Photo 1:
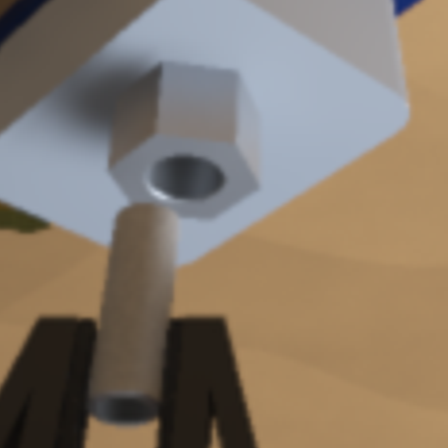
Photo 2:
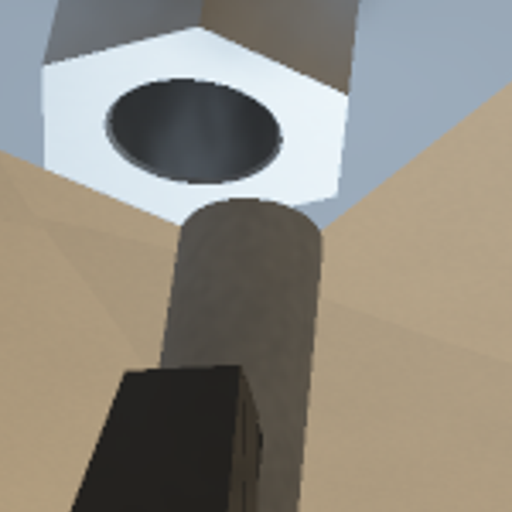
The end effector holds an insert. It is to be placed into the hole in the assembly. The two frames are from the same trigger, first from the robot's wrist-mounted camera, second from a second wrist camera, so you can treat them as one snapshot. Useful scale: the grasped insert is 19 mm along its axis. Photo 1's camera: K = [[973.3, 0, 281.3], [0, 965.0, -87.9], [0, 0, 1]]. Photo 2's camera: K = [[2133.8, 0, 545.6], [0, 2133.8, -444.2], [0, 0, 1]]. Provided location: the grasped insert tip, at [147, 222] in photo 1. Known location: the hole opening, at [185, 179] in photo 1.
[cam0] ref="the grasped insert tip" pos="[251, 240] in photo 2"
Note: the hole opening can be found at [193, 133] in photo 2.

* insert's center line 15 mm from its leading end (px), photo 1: [130, 361]
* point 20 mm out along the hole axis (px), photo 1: [174, 350]
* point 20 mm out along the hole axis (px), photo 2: [127, 511]
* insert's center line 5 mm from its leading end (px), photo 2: [239, 335]
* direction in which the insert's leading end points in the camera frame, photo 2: [0.00, -0.62, 0.78]
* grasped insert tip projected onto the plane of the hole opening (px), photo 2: [272, 92]
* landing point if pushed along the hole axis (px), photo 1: [153, 155]
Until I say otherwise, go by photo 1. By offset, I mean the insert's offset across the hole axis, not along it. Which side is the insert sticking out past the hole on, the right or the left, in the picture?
left
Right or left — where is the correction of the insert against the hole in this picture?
Right
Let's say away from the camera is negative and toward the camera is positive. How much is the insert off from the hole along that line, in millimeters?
+4.3 mm
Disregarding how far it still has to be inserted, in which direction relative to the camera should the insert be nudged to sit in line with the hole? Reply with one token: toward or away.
away
